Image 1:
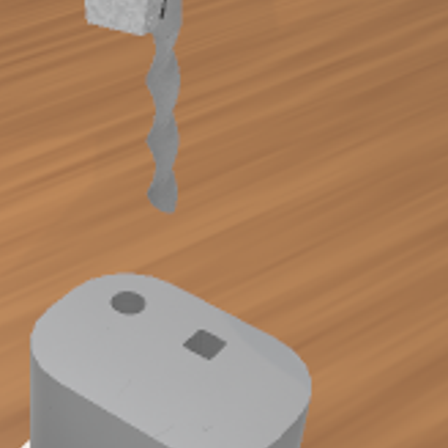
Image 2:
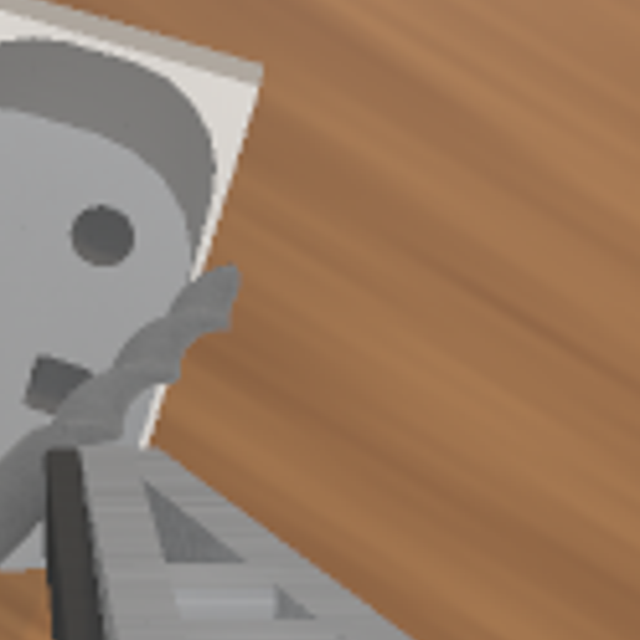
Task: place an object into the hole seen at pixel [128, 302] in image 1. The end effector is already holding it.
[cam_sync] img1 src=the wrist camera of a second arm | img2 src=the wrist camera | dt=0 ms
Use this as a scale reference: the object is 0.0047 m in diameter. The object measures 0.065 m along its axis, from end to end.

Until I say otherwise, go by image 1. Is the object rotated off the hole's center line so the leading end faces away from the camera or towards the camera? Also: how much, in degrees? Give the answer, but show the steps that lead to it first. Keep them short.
Leading end at [162, 204]
30 mm back along its center line: [162, 59]
If it were straight, that would be at [178, 29]
The difference has a component of 25.7 px towards the camera
At about 3.62 px/mm, that's 25.7 / 3.62 = 7.1 mm
Its rear end leans asin(7.1 / 30) = 14° that way, so its leading end points away from the camera
Answer: 14° away

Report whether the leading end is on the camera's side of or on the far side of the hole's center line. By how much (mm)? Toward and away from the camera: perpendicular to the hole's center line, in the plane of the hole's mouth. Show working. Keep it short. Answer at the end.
Image 1: leading end at [162, 204], hole at [128, 302]
Image 2: leading end at [224, 290], hole at [102, 236]
Let g be the gap along the axis, d the offset away from image 1's camera, and s the offset to the right in image 1
s ≈ 3.9 mm
In image 1 it looks 15.4 mm out along the axis: 0.76 g + 0.65 d - 0.01 s = 15.4
In image 2 it looks 0.4 mm out along the axis: 0.31 g - 0.6 d + 0.74 s = 0.4
Solving: g = 11.6 mm, d = 10.2 mm
Answer: 10.2 mm to the far side
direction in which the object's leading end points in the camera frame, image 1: [0.01, 0.59, 0.81]
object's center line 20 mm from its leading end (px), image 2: [136, 376]
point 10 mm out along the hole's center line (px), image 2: [87, 272]
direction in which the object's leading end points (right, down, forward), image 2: [0.41, -0.25, 0.87]
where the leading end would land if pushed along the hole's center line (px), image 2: [234, 247]
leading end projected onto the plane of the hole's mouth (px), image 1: [156, 262]
